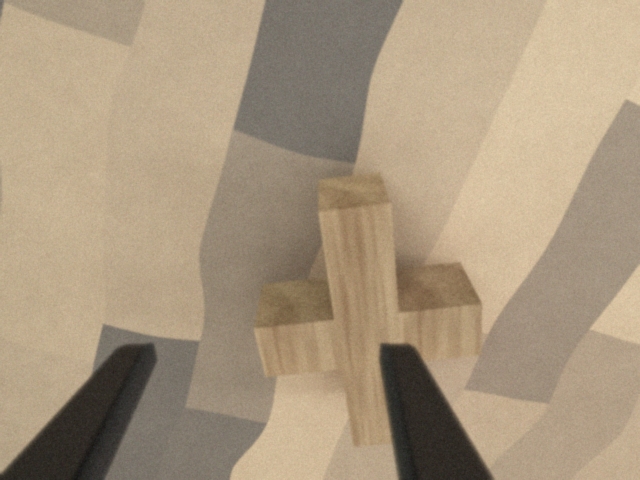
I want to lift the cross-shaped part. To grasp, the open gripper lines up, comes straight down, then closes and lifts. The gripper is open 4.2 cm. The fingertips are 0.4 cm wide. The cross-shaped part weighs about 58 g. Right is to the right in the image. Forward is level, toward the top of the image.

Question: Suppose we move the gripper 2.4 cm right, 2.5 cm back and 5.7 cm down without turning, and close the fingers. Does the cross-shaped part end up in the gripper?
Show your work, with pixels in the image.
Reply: Open fingertips: [299, 294] and [432, 294]
Their height above the table: 3.3 cm
Way in: clear.
Between the pads: nothing. They close 0.4 cm short of it.
Answer: No

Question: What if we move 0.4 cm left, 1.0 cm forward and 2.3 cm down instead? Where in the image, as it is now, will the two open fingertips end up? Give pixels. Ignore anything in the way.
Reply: [165, 248] and [354, 248]

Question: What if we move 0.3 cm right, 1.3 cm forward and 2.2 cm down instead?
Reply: [190, 237] and [383, 237]
